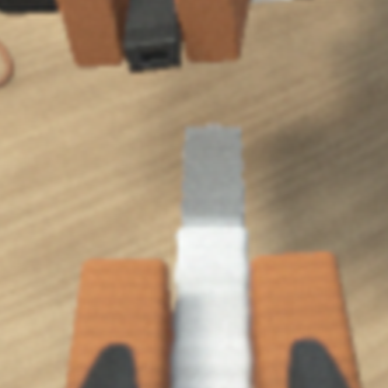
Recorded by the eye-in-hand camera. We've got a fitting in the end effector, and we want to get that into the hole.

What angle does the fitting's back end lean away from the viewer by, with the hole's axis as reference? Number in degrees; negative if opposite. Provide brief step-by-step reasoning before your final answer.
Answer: If it were straight, the fitting would be seen about 37° from end-on
It's seen about 38° from end-on
Its back end leans 38 - 37 = 1° away from the viewer, so its tip points toward the viewer
Answer: +1
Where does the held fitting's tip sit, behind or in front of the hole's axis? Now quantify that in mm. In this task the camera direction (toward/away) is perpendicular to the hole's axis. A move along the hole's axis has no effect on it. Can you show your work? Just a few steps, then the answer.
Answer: Tip at x=213, y=126, hole at x=152, y=57
Gap along the axis ≈ 15.7 mm
Pushed straight in, it lands at x=211, y=71
Its miss has a component of 13.3 px away from the viewer
Scale that way ≈ 4.95 px/mm
Offset = 13.3 / 4.95 = 2.7 mm
Answer: Behind, 2.7 mm
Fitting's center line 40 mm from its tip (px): x=212, y=331
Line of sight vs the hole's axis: 32 degrees
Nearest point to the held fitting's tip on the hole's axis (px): x=148, y=110
